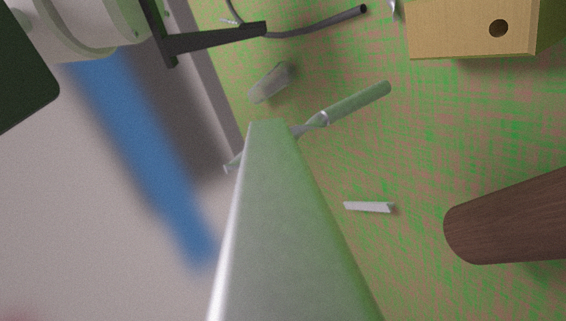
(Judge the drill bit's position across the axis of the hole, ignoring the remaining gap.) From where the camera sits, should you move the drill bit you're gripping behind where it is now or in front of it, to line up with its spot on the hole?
In front
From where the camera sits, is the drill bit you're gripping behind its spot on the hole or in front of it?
Behind
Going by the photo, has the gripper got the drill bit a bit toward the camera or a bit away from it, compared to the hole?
A bit away from the camera, 6.9 mm.
